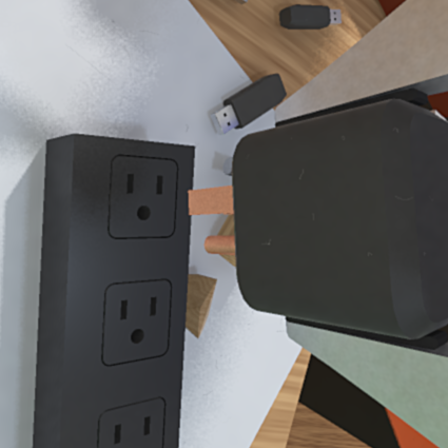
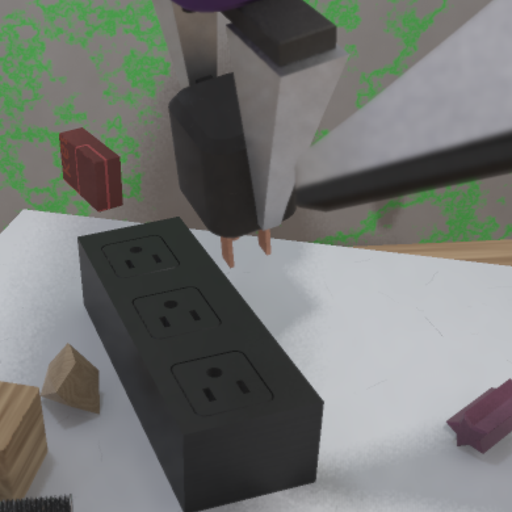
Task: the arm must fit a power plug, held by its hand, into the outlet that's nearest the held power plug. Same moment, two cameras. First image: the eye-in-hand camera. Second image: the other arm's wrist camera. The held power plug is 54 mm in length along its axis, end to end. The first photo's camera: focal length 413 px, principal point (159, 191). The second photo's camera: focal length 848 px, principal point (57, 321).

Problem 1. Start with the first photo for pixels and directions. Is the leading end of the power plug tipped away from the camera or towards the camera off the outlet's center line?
Towards
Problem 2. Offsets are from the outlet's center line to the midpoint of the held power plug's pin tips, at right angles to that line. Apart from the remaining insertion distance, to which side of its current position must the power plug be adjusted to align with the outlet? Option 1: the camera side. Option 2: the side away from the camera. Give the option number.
2
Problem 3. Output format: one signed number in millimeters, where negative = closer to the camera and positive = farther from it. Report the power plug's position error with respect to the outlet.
-7.2
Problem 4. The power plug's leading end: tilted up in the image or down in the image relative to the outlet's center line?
Down
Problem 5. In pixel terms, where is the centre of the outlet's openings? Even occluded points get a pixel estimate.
(144, 197)
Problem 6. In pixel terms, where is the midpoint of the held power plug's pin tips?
(208, 222)
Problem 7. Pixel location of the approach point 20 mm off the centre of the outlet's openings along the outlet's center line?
(171, 201)
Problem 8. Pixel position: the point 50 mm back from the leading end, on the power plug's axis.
(415, 215)
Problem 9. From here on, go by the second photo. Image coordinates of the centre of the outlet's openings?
(220, 382)
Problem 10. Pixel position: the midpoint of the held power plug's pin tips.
(240, 247)
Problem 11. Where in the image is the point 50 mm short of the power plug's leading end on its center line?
(229, 116)
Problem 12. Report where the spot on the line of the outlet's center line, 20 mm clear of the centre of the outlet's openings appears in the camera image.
(221, 337)
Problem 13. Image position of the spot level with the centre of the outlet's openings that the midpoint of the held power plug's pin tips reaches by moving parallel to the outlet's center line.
(236, 371)
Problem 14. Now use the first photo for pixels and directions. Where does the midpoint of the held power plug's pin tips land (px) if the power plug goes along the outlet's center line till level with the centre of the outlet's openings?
(125, 206)
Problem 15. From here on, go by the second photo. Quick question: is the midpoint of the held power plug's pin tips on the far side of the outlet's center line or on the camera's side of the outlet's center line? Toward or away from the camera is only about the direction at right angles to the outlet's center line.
Far side
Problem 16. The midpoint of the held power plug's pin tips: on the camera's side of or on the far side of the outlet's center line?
Far side
